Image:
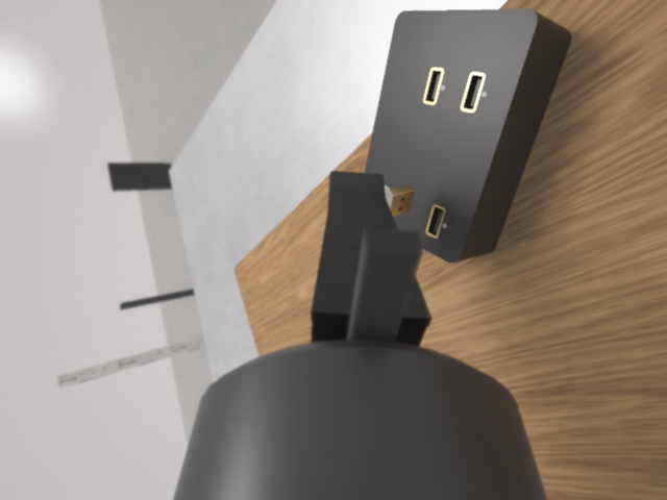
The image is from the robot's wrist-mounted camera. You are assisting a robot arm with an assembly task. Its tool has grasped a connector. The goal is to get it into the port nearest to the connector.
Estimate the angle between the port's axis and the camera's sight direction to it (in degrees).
37
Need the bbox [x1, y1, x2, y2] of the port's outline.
[427, 206, 443, 236]
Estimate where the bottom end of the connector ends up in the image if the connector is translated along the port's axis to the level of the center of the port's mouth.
(426, 196)
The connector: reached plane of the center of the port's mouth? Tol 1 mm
No
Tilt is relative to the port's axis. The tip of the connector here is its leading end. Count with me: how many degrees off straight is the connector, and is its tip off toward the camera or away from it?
17 degrees, toward the camera.
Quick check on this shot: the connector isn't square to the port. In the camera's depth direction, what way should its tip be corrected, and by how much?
Away from the camera, 17°
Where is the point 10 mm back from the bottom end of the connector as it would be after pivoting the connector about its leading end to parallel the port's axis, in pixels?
(393, 199)
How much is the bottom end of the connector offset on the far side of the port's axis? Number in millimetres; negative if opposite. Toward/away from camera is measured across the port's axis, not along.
3.7
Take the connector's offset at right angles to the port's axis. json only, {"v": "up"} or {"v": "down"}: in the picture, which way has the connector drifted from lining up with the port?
{"v": "up"}
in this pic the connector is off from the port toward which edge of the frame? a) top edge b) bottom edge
a
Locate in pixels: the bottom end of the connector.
(409, 198)
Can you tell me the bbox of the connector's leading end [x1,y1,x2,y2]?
[404, 183, 415, 212]
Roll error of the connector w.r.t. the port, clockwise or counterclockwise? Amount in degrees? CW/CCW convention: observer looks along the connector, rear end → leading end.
15 degrees clockwise
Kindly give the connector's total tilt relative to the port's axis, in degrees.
19
